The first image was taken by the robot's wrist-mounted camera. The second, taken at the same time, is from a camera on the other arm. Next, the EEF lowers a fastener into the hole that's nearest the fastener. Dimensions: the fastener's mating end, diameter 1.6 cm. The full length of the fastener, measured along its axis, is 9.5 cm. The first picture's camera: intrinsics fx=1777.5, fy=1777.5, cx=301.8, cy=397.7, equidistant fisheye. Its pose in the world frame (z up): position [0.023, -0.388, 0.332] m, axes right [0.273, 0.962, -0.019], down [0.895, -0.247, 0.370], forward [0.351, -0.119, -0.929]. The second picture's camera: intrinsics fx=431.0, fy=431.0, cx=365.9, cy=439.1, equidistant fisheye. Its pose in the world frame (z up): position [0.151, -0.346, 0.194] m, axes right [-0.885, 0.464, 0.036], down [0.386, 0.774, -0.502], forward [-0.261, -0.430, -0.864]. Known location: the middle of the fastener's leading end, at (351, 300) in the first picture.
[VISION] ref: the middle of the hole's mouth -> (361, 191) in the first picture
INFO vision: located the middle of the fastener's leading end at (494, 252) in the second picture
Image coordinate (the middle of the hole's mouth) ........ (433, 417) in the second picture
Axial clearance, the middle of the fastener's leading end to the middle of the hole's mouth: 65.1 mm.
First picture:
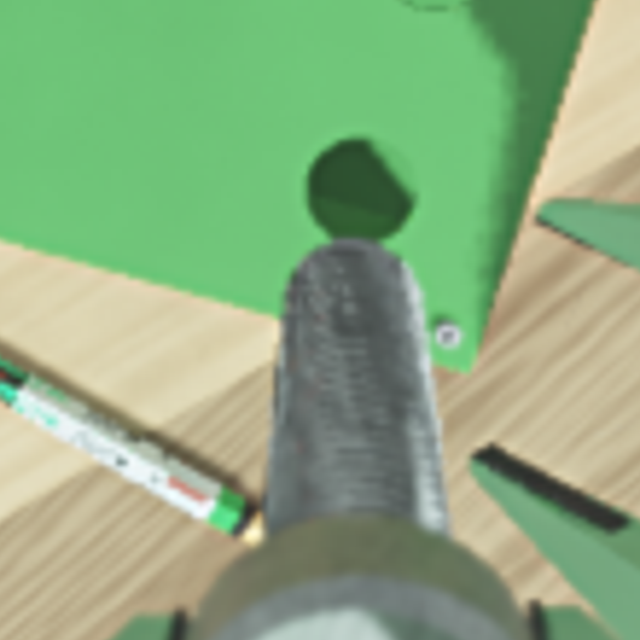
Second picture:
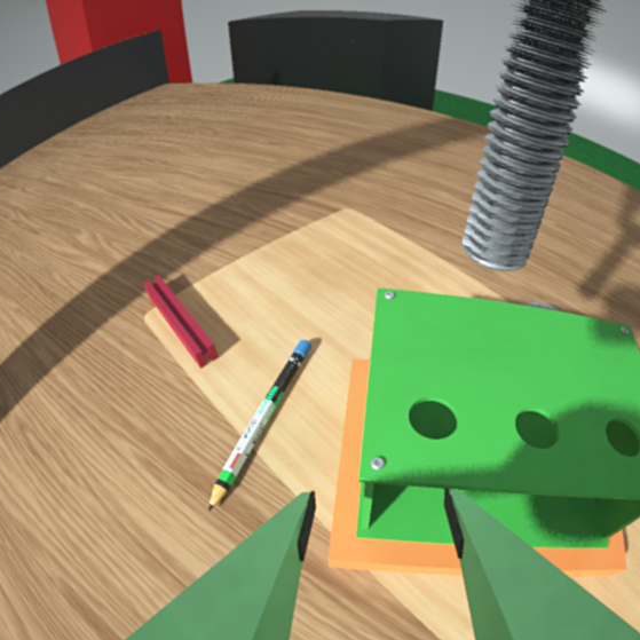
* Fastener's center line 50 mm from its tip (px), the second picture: (551, 39)
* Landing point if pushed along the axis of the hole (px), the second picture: (444, 410)
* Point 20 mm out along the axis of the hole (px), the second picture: (444, 380)
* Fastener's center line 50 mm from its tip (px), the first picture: (355, 478)
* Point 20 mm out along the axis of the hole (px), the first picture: (362, 229)

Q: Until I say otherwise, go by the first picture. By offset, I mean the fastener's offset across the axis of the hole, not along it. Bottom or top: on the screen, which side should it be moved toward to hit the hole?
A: bottom
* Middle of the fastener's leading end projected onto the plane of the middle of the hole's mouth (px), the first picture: (348, 161)
